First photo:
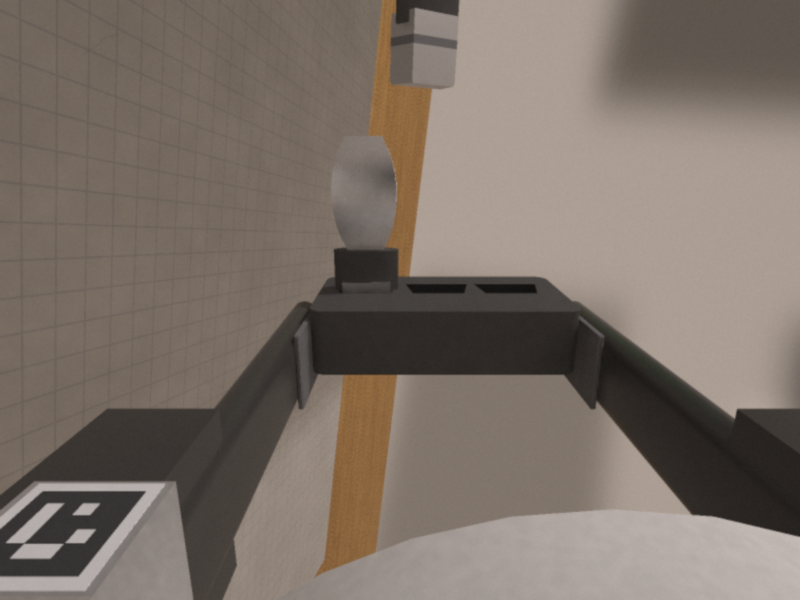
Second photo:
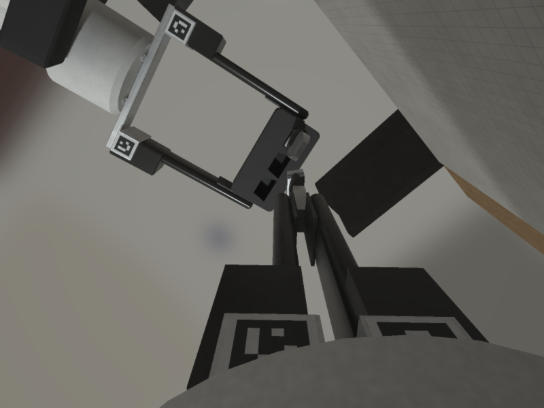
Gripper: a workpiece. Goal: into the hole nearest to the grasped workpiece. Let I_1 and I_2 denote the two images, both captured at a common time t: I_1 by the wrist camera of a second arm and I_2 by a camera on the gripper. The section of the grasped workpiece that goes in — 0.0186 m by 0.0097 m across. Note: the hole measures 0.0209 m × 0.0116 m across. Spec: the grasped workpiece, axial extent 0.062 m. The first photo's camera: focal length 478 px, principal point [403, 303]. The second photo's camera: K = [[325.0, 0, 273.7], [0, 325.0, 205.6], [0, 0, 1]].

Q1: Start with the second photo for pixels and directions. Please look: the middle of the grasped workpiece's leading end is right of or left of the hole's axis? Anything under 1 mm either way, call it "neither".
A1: right
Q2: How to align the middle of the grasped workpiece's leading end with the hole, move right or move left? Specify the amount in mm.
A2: left, 6.6 mm
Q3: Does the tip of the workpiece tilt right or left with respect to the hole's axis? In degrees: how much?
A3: right, 3°
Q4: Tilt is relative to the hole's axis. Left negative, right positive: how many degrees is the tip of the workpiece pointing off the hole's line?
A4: 3°
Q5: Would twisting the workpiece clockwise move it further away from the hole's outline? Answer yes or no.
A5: No
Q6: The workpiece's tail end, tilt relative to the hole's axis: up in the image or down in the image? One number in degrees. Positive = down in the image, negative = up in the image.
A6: 1
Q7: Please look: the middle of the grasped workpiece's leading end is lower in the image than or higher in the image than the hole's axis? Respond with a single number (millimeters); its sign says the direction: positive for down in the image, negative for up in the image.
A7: -1.5
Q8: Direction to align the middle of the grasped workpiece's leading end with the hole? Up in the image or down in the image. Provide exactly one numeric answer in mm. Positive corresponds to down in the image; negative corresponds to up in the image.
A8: 1.5
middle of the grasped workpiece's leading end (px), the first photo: [424, 86]
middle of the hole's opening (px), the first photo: [437, 288]
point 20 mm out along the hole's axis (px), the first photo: [438, 227]
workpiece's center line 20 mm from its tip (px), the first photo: [428, 9]
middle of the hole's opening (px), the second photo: [278, 164]
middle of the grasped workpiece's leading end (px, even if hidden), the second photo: [294, 182]
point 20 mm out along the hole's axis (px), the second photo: [280, 170]
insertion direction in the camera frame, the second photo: [-0.03, -0.33, 0.94]
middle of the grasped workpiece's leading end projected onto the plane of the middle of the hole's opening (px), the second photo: [287, 162]
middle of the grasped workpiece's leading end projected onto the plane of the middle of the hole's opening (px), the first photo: [422, 284]
